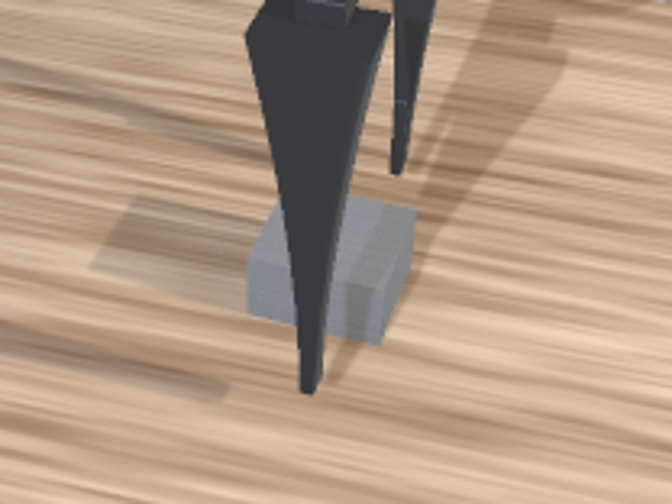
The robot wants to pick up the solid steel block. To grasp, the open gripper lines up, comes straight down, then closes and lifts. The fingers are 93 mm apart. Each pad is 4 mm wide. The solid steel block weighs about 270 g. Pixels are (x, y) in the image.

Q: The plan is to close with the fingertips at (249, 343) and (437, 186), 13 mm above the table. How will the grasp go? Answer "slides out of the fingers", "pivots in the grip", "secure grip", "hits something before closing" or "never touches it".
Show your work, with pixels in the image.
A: Way in: clear.
The fingers overlap it by 10 mm from their tips.
Width at the pads: 41 mm
Once gripped, the pads press on it about 20° from head-on.
Weight: about 270 g
Center of mass: (332, 261), 4 mm horizontally from the middle of where it's gripped
The pads can hold that.
Answer: secure grip
